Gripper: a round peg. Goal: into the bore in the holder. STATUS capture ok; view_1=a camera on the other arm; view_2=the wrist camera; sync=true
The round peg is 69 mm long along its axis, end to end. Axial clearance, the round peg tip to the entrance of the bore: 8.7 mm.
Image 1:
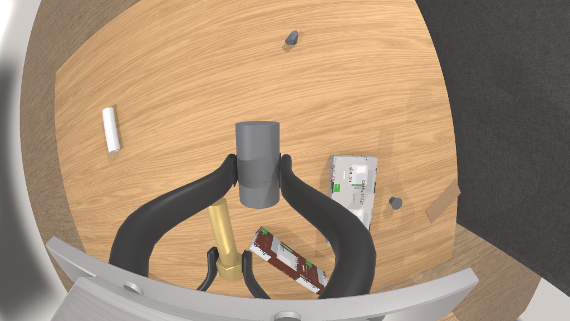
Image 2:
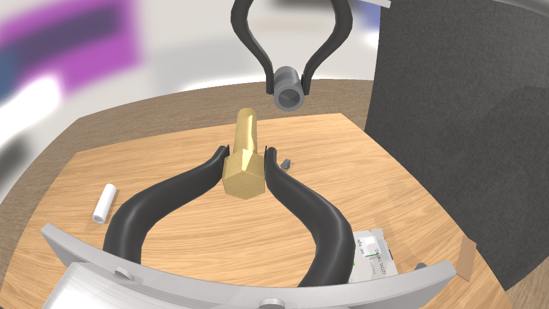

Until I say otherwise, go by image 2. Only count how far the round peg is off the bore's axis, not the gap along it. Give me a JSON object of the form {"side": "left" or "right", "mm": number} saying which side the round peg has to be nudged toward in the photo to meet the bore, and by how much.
{"side": "right", "mm": 32.1}
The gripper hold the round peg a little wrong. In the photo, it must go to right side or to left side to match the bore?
Right side
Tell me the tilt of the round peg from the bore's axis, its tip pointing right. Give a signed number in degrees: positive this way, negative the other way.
-4
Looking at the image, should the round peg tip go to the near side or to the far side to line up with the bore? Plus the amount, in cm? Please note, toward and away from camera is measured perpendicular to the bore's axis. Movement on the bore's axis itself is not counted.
1.19 cm to the near side
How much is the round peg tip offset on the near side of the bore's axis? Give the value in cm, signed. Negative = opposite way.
-1.19
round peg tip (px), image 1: (215, 201)
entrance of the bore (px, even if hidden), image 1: (259, 199)
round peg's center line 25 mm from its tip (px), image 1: (222, 231)
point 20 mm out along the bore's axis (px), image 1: (261, 226)
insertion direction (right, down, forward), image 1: [0.01, -0.96, -0.28]
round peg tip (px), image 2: (247, 116)
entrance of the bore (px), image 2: (289, 98)
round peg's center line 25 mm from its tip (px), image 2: (246, 135)
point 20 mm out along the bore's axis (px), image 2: (291, 112)
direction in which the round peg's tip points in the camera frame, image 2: [-0.08, -0.68, 0.73]
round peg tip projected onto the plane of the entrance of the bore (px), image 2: (248, 110)
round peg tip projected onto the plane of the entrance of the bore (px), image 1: (214, 189)
